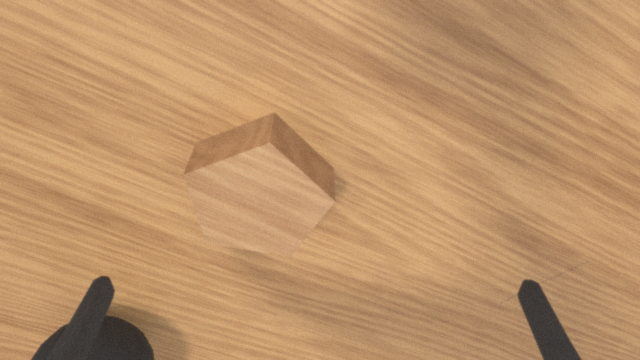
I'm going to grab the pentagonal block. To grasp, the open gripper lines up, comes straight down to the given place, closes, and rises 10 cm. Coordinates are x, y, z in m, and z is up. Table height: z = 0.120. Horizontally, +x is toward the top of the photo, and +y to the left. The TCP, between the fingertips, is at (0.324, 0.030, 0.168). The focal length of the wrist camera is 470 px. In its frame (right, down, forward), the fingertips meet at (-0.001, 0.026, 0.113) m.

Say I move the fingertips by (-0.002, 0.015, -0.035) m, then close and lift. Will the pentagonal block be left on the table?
No.

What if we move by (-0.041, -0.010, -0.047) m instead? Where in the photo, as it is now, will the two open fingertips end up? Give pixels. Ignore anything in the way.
(212, 258) and (476, 260)

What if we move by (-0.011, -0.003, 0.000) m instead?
(137, 313) and (521, 316)

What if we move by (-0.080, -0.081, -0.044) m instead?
(395, 330) and (629, 331)
